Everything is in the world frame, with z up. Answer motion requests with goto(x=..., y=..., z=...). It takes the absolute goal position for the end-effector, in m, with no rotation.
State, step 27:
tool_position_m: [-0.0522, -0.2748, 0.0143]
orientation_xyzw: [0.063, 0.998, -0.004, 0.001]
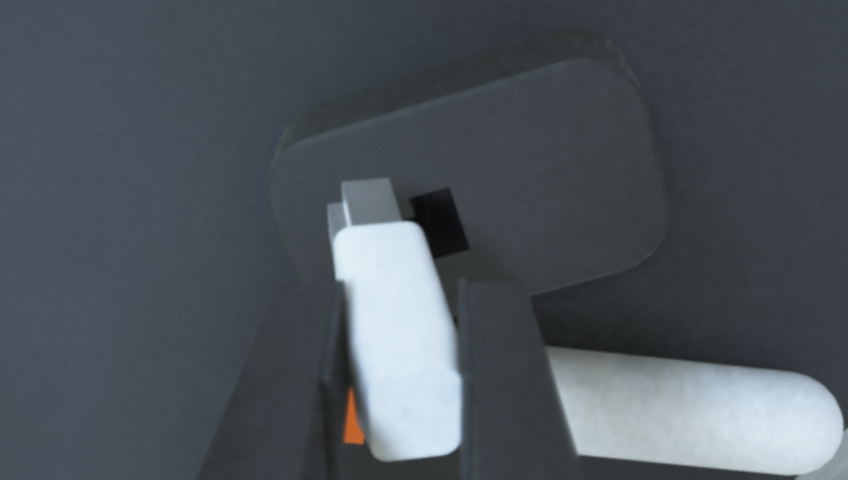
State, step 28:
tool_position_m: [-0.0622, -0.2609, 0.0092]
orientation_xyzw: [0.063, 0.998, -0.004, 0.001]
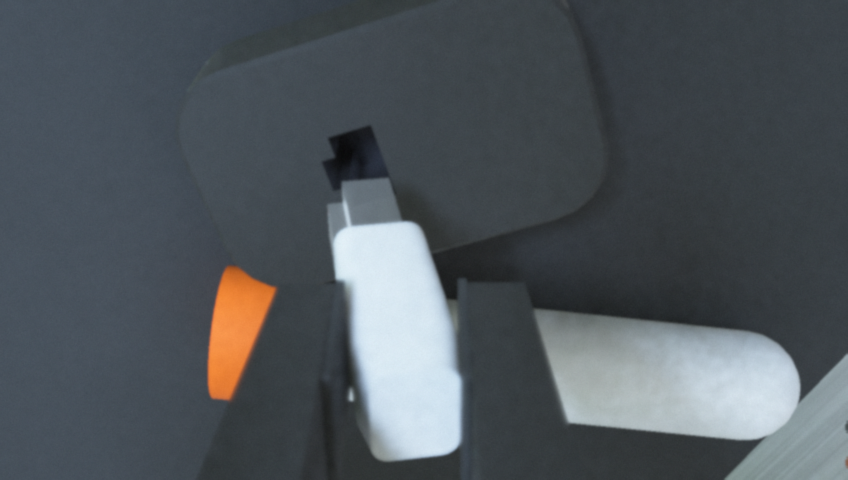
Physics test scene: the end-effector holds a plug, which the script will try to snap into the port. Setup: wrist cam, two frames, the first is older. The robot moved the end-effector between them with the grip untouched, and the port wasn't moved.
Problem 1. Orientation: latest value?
[0.063, 0.998, -0.004, 0.001]
